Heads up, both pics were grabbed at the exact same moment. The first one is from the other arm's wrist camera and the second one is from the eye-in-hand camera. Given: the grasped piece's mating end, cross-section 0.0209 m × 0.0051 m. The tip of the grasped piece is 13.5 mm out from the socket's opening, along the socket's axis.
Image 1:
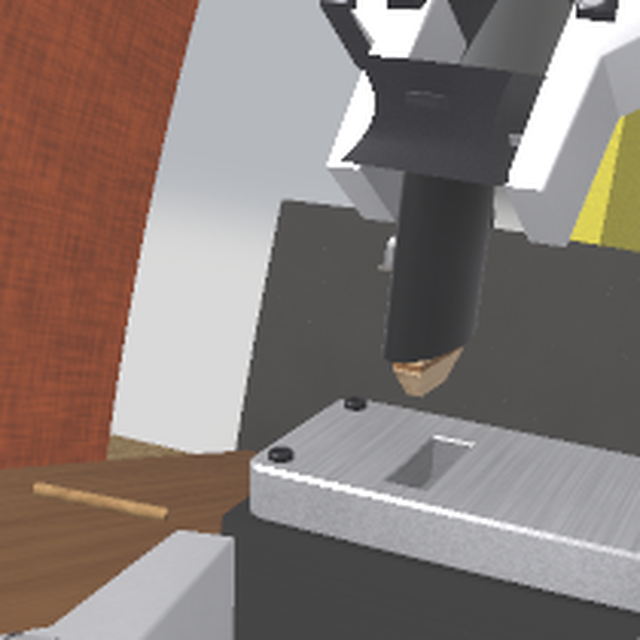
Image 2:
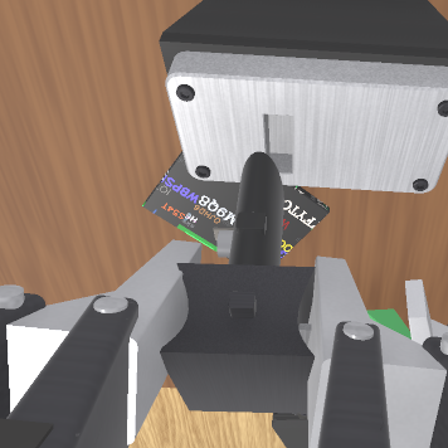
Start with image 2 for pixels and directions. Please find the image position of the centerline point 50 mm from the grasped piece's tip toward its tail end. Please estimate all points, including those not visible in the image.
(247,347)

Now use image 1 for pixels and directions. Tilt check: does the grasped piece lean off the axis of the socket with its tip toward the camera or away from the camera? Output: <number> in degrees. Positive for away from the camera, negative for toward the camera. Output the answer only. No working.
-1

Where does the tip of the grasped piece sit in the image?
(426,387)

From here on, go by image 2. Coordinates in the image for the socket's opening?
(279,146)

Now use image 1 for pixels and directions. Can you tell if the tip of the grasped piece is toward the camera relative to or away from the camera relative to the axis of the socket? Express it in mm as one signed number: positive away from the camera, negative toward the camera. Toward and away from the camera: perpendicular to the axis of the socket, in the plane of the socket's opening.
+2.9

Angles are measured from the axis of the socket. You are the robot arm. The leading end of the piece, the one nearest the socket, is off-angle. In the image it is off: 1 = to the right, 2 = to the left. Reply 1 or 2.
2

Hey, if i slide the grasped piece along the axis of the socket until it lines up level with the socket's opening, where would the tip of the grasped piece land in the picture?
(421,454)

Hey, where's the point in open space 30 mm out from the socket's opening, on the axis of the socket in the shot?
(442,304)

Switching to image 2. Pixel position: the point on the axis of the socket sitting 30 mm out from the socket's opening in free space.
(268,228)

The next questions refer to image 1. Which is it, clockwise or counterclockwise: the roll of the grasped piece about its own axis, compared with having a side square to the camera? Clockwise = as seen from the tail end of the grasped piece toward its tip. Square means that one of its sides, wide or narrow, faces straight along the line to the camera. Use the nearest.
Clockwise

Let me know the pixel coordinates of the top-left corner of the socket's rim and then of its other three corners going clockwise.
(384,480), (434,436), (472,444), (425,489)

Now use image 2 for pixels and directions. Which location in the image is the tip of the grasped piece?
(265,174)

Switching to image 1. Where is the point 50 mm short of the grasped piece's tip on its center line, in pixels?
(461,113)

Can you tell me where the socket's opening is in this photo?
(430,461)

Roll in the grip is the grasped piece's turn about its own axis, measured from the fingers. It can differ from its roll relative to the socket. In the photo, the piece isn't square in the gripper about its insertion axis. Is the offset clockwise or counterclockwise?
Counterclockwise

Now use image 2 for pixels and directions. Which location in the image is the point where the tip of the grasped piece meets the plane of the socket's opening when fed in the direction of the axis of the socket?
(270,141)

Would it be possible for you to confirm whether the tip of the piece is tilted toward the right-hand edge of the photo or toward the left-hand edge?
It is tilted toward the left-hand edge.
